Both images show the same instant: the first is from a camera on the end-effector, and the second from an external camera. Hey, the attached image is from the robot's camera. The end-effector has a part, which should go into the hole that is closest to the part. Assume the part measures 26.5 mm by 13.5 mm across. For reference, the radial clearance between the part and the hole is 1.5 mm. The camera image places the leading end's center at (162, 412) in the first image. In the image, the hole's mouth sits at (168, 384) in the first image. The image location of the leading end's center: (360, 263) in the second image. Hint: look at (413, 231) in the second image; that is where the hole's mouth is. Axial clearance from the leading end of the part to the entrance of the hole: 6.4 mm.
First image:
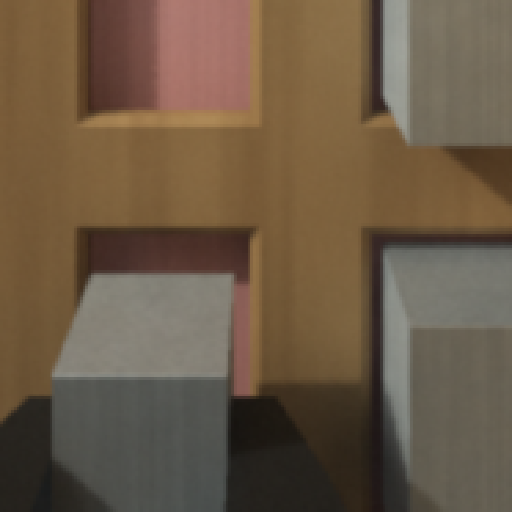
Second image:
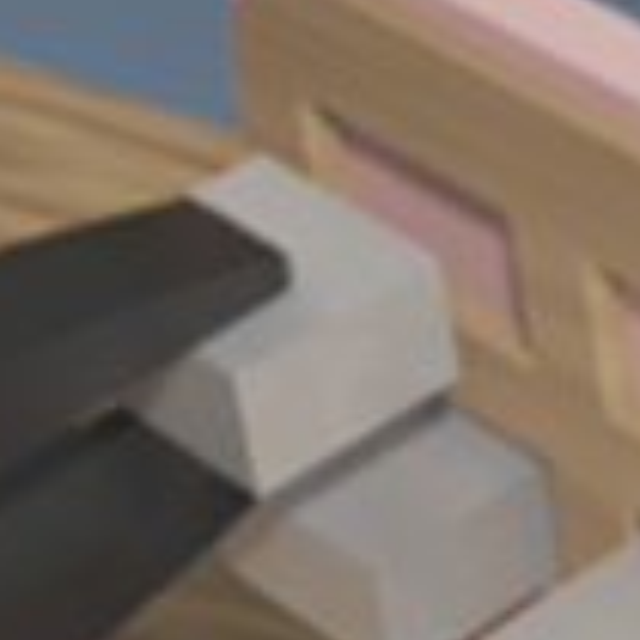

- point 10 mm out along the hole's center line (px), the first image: (159, 430)
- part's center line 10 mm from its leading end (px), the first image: (153, 465)
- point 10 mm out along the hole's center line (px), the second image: (329, 281)
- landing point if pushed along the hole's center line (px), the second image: (413, 231)
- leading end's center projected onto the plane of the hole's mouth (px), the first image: (167, 384)
